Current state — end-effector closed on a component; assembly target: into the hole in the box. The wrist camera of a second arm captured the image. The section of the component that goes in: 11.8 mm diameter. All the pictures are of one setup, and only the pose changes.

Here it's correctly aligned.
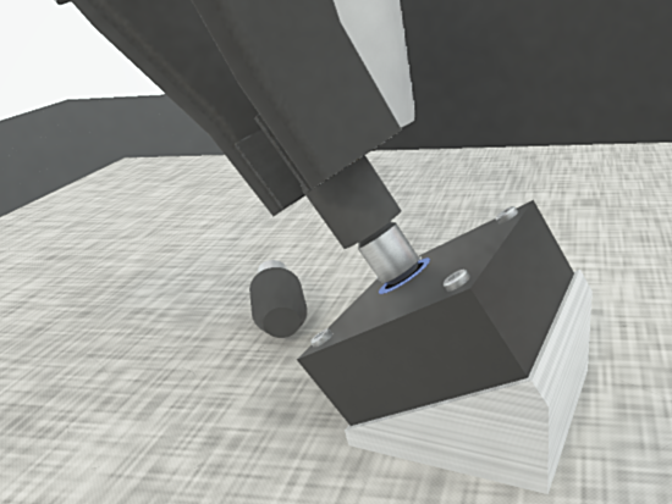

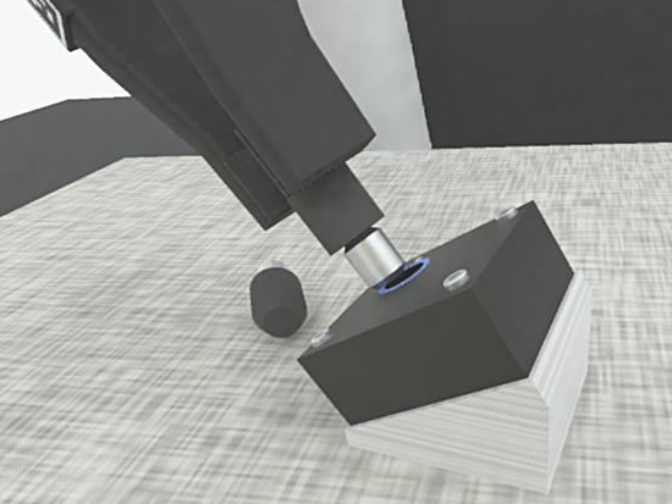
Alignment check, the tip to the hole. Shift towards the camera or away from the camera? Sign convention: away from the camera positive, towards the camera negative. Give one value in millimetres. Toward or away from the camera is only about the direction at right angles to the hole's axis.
-2.2
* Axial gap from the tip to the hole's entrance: 0.6 mm

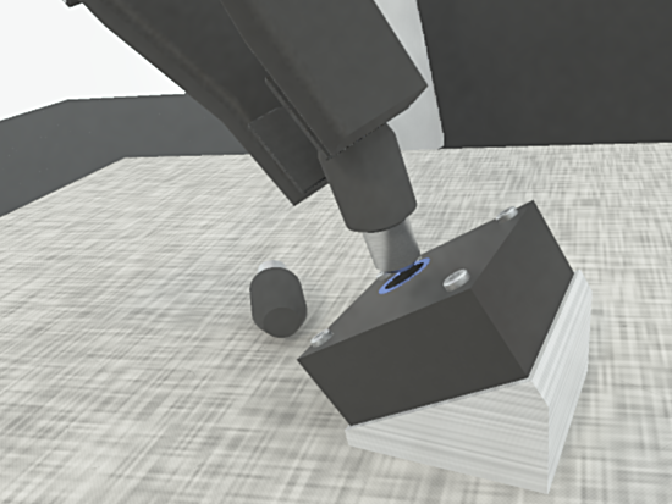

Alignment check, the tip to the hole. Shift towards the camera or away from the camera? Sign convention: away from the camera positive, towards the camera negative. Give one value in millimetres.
4.7
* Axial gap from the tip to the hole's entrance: 3.9 mm

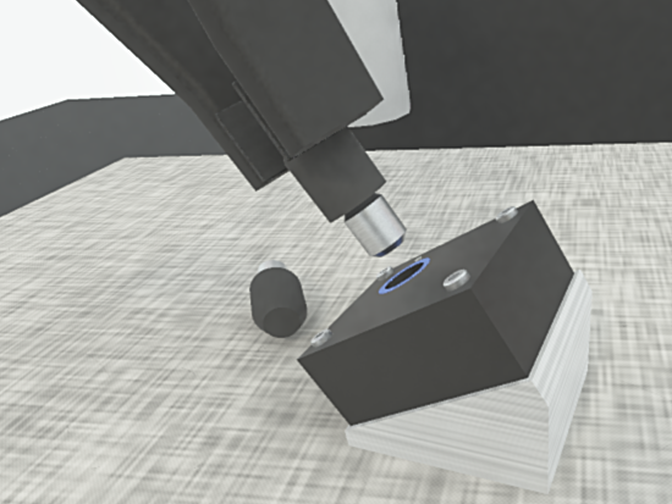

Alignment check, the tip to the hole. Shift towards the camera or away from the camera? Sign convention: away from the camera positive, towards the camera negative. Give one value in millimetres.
-1.0
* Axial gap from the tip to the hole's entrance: 7.6 mm

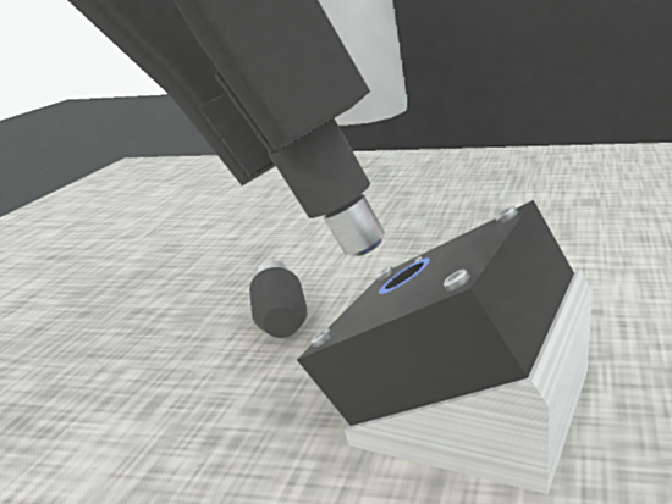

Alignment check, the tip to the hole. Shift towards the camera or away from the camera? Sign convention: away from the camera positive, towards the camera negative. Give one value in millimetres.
-3.2
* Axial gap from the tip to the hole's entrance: 10.7 mm

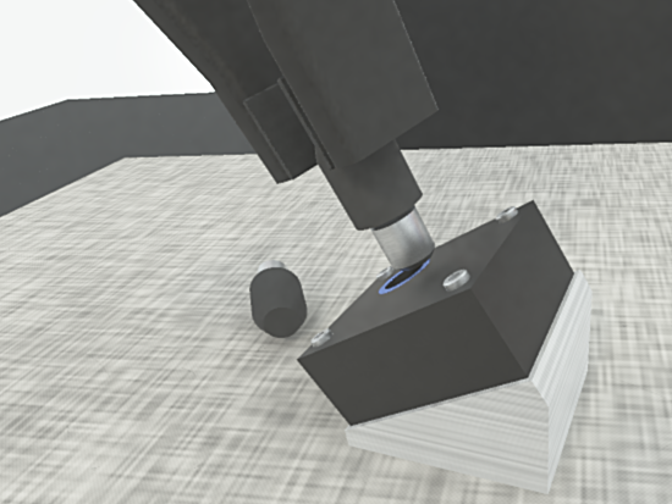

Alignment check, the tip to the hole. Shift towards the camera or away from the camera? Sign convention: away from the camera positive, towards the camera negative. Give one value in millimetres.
8.8
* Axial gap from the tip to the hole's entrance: 2.9 mm

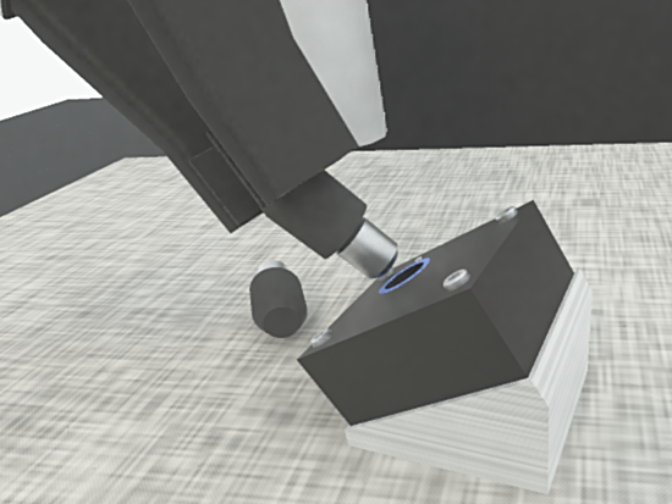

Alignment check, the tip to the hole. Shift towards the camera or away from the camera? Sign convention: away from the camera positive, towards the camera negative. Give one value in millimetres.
-3.4
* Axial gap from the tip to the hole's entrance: 4.2 mm

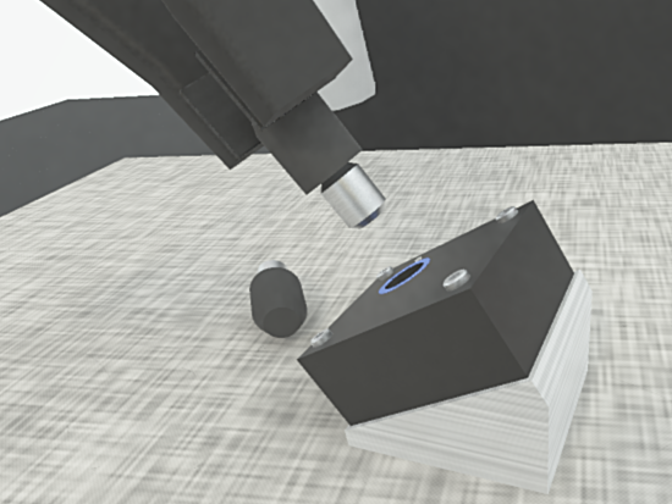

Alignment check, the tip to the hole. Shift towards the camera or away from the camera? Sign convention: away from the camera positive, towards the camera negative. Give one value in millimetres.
-0.7
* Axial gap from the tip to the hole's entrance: 16.4 mm
